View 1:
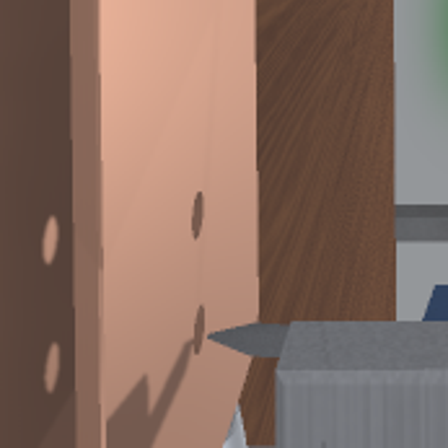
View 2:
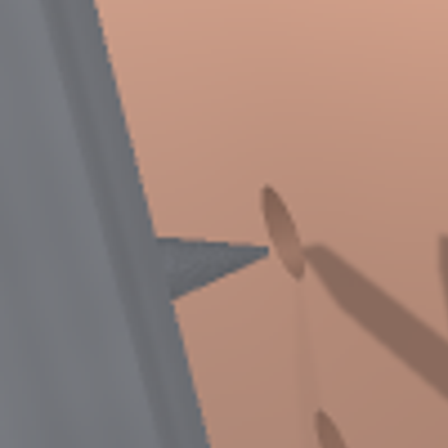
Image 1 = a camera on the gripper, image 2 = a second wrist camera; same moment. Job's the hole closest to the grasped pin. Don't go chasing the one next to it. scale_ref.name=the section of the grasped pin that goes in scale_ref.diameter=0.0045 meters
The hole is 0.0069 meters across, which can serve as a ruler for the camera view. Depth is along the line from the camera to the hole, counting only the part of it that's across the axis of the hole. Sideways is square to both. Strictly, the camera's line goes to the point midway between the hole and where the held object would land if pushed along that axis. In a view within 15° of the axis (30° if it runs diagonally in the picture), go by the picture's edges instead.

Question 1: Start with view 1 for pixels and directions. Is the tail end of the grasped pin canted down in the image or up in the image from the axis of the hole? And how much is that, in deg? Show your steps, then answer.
Tip at (207, 336)
10 mm back along its center line: (273, 340)
If it were straight, that would be at (273, 335)
The difference has a component of 5.3 px down in the image
At about 7.52 px/mm, that's 5.3 / 7.52 = 0.7 mm
Its tail end leans asin(0.7 / 10) = 4° that way, so its tip points up in the image
So: Down, 4°
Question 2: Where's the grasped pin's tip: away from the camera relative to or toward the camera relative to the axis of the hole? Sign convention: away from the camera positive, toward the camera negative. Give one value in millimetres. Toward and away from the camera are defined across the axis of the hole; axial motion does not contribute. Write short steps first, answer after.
View 1: tip at (207, 336), hole at (199, 329)
View 2: tip at (267, 251), hole at (282, 232)
Let g be the gap along the axis, d the offset away from view 1's camera, and s the offset downward in view 1
s ≈ 0.9 mm
In view 1 it looks 1.4 mm out along the axis: 0.97 g + 0.22 d = 1.4
In view 2 it looks 0.9 mm across the axis (down is positive): -0.8 d - 0.59 s = 0.9
Solving: g = 1.8 mm, d = -1.8 mm
So: -1.8
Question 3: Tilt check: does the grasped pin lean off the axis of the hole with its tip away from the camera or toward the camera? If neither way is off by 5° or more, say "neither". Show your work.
If it were straight, the grasped pin would be seen about 78° from end-on
It's seen about 85° from end-on
Its tail end leans 85 - 78 = 7° away from the camera, so its tip points toward the camera
So: Toward
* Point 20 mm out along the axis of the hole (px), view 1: (328, 328)
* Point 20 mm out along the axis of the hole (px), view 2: (2, 321)
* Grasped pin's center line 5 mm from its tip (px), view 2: (192, 264)
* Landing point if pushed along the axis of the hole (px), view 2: (294, 242)
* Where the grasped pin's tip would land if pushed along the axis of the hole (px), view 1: (195, 336)
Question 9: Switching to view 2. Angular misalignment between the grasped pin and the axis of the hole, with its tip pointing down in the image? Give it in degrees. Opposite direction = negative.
8
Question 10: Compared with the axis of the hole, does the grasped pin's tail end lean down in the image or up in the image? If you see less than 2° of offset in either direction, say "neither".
Up
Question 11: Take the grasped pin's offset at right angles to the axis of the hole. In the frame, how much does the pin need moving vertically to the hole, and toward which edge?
0.9 mm, toward the top edge
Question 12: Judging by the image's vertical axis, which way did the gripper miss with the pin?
Down
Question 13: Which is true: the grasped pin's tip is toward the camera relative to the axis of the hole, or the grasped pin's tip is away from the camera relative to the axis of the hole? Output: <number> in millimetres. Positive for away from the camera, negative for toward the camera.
-1.8
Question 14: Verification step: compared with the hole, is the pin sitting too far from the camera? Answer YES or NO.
NO
